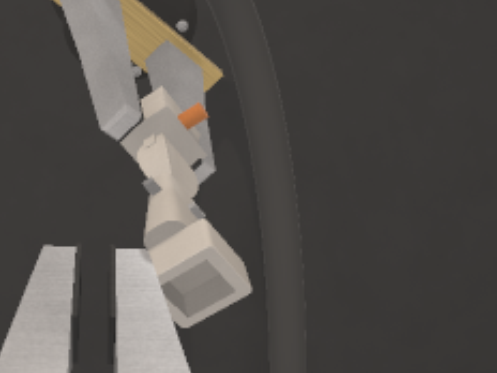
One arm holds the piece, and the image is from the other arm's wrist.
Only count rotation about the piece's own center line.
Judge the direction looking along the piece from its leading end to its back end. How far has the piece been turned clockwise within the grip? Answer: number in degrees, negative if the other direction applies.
12
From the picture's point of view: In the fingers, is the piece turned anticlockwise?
No
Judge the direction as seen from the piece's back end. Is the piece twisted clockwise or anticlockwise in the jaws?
Anticlockwise
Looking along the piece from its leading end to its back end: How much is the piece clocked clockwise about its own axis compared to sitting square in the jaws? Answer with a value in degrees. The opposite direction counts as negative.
12
